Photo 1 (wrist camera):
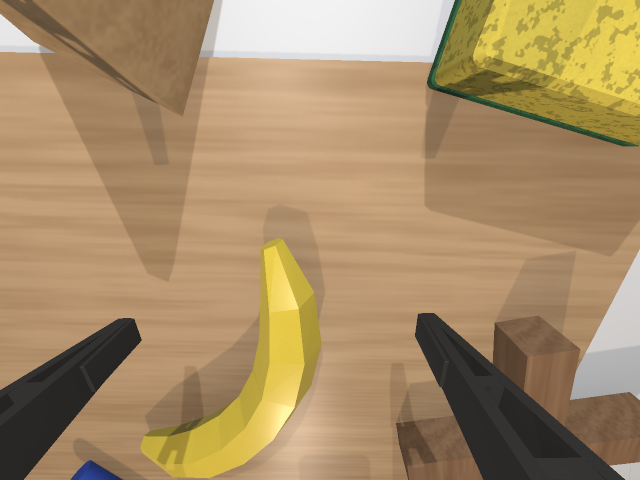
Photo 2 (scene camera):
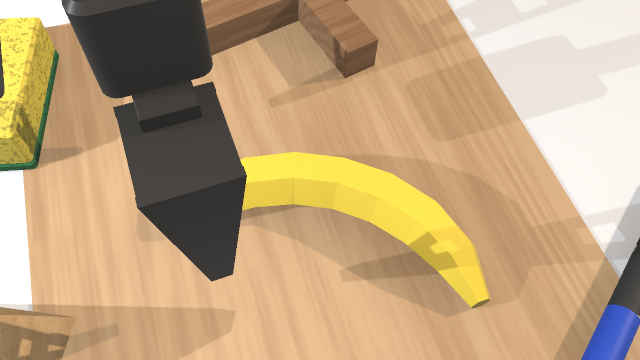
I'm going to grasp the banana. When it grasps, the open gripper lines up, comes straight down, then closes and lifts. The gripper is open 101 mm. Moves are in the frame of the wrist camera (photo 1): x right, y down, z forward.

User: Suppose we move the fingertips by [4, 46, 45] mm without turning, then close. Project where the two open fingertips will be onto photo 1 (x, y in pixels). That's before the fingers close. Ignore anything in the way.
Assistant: [205, 384] and [391, 381]

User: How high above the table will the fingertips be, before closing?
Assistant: 10 mm

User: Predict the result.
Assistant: It's held firmly, and lifts cleanly.

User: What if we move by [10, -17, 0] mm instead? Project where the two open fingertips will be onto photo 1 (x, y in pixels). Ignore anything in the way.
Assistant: [166, 283] and [444, 278]

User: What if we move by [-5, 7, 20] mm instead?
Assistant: [159, 328] and [386, 324]
